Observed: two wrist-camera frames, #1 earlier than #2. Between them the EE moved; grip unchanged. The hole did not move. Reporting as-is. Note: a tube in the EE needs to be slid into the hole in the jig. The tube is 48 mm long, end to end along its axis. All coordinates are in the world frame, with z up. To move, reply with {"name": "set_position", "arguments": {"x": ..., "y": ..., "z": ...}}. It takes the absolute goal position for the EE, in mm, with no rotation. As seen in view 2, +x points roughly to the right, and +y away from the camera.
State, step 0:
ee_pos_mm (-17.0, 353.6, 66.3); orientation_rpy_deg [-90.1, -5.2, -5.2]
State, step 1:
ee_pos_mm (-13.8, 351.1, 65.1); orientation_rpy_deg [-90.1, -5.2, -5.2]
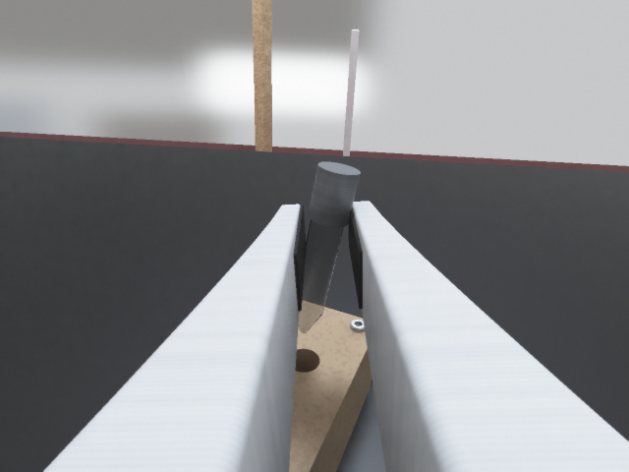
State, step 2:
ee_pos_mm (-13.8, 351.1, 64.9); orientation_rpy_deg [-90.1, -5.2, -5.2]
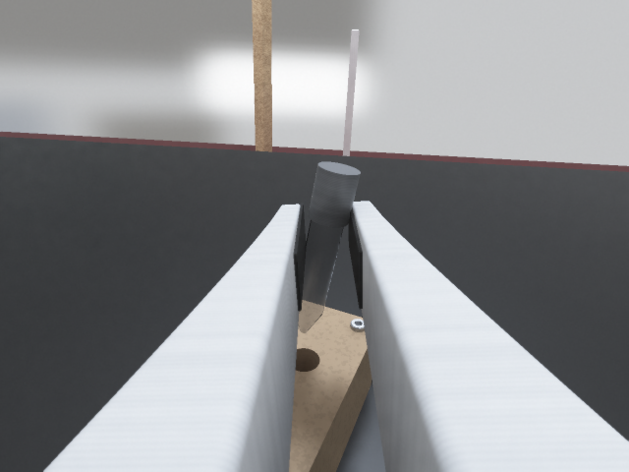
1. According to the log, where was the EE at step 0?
(-17.0, 353.6, 66.3)

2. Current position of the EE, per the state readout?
(-13.8, 351.1, 64.9)
